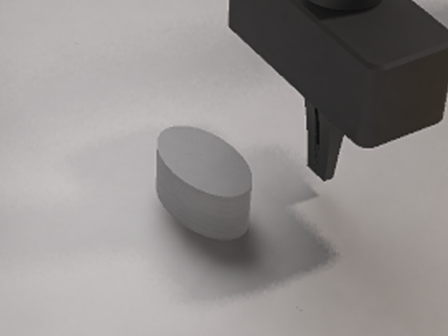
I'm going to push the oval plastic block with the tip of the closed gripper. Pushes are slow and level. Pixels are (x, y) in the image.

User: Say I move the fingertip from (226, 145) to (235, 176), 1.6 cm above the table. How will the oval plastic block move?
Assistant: It slides, and turns clockwise by about 10° (seen from above).
